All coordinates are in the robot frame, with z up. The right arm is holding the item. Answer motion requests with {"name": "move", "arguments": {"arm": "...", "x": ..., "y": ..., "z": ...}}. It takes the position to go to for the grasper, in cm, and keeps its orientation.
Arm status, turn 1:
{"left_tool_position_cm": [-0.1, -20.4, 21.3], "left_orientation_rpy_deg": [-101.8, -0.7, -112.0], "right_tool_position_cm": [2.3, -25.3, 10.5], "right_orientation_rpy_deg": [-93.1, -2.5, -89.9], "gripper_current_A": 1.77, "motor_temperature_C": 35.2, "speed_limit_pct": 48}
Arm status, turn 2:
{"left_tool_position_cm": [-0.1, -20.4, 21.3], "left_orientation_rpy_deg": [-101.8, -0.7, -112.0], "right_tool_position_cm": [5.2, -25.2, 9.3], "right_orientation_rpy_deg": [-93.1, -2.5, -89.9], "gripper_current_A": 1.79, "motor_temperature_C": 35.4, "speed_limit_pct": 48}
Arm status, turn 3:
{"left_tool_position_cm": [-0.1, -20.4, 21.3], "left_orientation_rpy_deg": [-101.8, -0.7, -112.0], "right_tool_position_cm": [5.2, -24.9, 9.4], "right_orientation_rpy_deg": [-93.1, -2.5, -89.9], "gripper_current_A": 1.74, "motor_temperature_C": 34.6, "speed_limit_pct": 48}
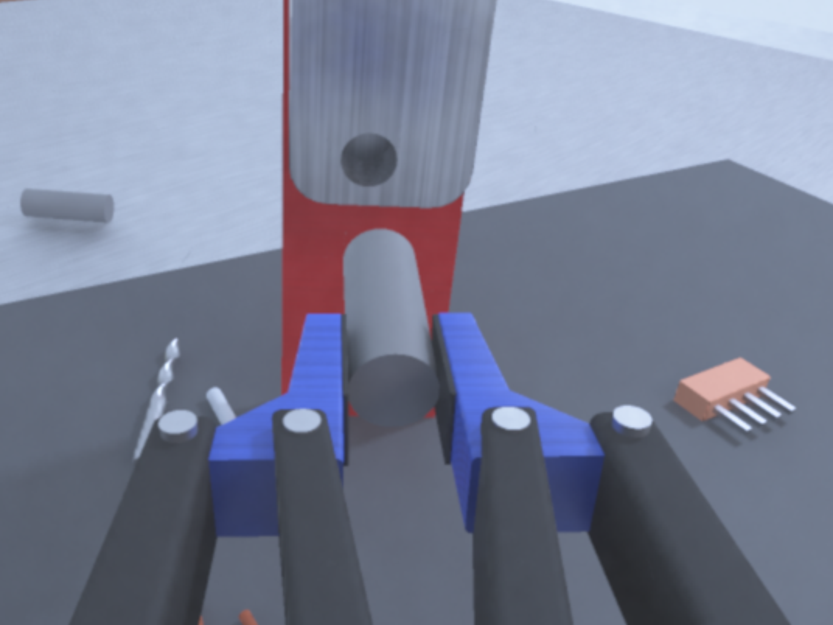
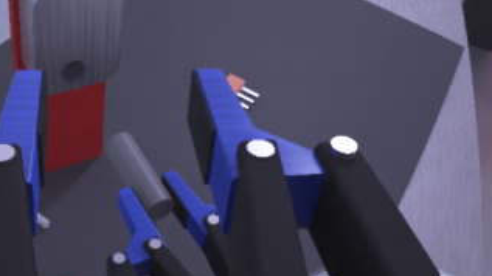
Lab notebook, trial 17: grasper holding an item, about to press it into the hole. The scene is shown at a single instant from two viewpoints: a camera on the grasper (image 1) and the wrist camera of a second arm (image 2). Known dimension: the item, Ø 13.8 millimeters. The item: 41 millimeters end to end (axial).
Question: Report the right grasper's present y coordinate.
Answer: -24.9
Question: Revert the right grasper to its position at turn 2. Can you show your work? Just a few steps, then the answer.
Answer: Now at [5.2, -24.9, 9.4]
Move by [0.0, -0.3, -0.1]
x: 5.2 + 0.0 = 5.2
y: -24.9 - 0.3 = -25.2
z: 9.4 - 0.1 = 9.3
=> {"name": "move", "arguments": {"arm": "right", "x": 5.2, "y": -25.2, "z": 9.3}}
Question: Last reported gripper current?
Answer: 1.74 A
